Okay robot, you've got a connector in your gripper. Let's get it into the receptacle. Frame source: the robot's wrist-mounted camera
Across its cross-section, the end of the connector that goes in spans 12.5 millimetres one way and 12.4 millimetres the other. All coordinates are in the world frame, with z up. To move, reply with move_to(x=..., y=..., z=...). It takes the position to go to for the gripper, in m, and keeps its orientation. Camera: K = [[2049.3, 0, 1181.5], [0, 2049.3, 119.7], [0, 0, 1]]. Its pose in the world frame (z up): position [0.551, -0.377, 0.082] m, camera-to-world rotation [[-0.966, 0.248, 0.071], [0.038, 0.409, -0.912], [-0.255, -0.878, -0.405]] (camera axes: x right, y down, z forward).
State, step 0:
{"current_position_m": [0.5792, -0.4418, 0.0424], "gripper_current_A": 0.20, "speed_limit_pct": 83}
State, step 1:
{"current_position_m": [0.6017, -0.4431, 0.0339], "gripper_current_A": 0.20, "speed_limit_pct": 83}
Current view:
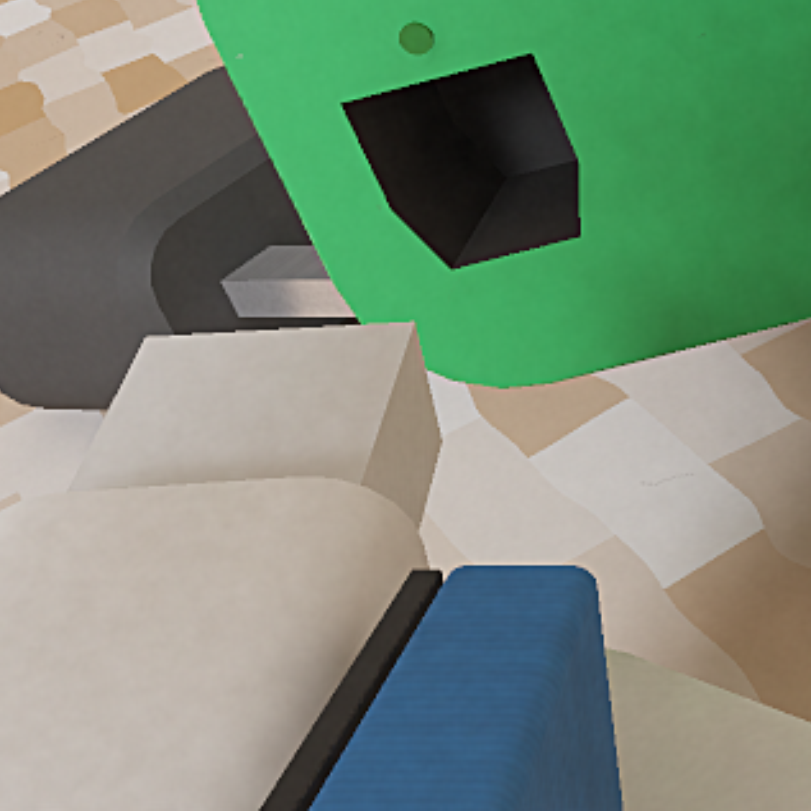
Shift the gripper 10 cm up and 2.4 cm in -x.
move_to(x=0.5777, y=-0.4431, z=0.1339)
